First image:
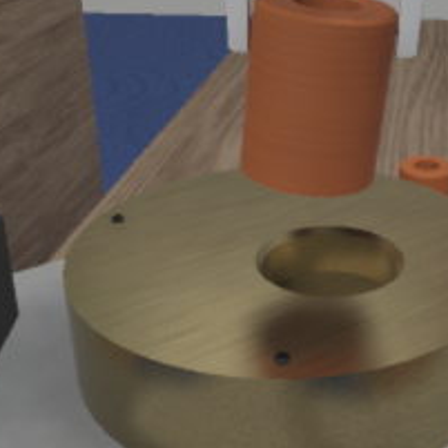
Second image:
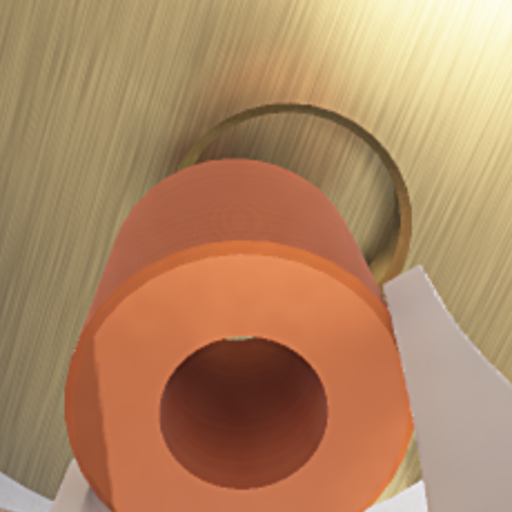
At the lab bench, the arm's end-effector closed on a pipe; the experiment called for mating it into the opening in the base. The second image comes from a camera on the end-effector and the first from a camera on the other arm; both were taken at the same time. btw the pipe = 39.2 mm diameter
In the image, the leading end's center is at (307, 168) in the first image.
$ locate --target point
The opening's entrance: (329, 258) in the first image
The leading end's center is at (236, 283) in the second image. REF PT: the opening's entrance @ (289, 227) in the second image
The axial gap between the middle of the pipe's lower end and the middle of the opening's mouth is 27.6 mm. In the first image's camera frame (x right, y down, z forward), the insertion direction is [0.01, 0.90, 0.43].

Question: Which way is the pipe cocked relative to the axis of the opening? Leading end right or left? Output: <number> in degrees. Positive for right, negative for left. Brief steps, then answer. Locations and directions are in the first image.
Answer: Leading end at (307, 168)
30 mm back along its center line: (319, 68)
If it were straight, that would be at (306, 68)
The difference has a component of 12.3 px right
At about 3.63 px/mm, that's 12.3 / 3.63 = 3.4 mm
Its back end leans asin(3.4 / 30) = 7° that way, so its leading end points left
So: -7
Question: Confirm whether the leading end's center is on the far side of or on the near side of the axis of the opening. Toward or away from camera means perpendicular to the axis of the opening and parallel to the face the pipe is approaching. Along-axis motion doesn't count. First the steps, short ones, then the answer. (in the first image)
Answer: The first image: leading end at (307, 168), opening at (329, 258)
The second image: leading end at (236, 283), opening at (289, 227)
Let g be the gap along the axis, d the offset away from the first image's camera, and s the offset to the right in the first image
s ≈ -6.6 mm
In the first image it looks 26.0 mm out along the axis: 0.88 g + 0.48 d + 0.01 s = 26.0
In the second image it looks 9.5 mm out along the axis: 0.31 g - 0.75 d - 0.58 s = 9.5
Solving: g = 27.5 mm, d = 3.8 mm
So: Far side
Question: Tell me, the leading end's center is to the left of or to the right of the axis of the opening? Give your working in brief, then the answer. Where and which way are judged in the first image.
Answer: Leading end at (307, 168), opening at (329, 258)
Gap along the axis ≈ 27.6 mm
Pushed straight in, it lands at (307, 252)
Its miss has a component of 21.8 px left
Scale that way ≈ 3.31 px/mm
Offset = 21.8 / 3.31 = 6.6 mm
So: Left
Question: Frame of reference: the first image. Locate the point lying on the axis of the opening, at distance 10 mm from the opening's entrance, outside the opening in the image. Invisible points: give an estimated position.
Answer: (329, 228)
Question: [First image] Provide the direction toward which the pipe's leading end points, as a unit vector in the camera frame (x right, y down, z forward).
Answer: [-0.10, 0.90, 0.43]
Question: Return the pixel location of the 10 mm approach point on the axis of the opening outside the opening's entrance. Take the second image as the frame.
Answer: (288, 245)
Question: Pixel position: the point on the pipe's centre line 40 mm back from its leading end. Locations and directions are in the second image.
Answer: (242, 385)
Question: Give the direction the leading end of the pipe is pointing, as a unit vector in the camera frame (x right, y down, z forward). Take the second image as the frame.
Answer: [-0.11, -0.35, 0.93]
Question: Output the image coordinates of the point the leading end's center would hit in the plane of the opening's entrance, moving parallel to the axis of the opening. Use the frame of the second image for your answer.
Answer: (247, 228)
